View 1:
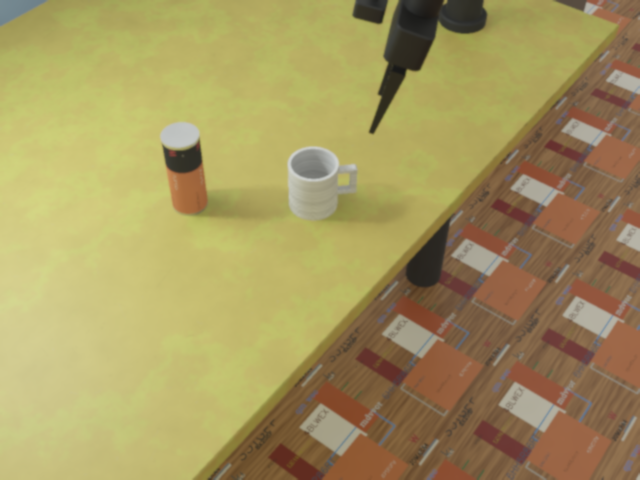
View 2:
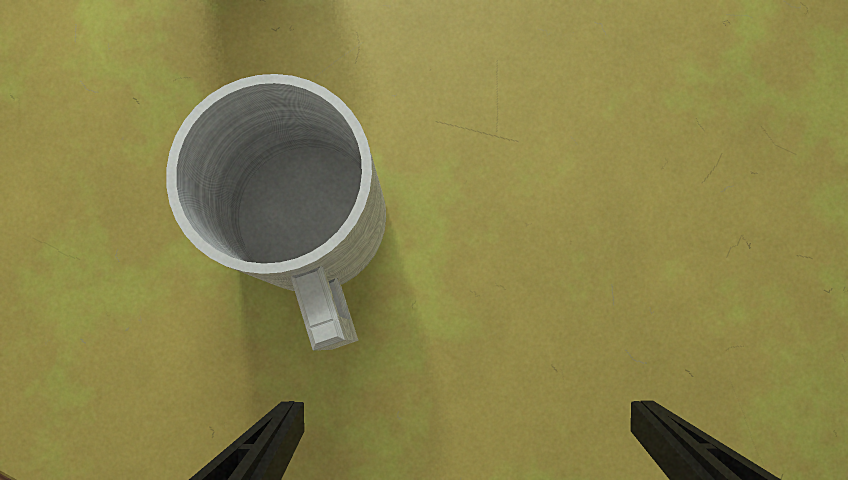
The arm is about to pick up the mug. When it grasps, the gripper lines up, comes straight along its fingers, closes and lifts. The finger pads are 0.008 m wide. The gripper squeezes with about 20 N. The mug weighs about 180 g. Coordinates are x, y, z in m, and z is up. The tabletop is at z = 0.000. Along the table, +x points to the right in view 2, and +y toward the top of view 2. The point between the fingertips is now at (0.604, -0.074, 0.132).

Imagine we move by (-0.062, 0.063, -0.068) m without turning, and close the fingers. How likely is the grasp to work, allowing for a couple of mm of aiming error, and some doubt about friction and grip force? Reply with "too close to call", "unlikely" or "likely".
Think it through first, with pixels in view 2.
Open fingertips: (178, 221) and (396, 220)
Their height above the table: 0.064 m
Way in: clear.
The fingers overlap it by 0.017 m from their tips.
Width at the pads: 0.067 m
Once gripped, the pads press on it about 20° from head-on.
Weight: about 180 g
Center of mass: (299, 213)
The pads can hold that.
Answer: likely

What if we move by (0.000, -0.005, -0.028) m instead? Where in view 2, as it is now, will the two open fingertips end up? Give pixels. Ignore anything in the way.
(322, 422) and (600, 422)

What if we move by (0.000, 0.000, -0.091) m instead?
(349, 390) and (555, 389)
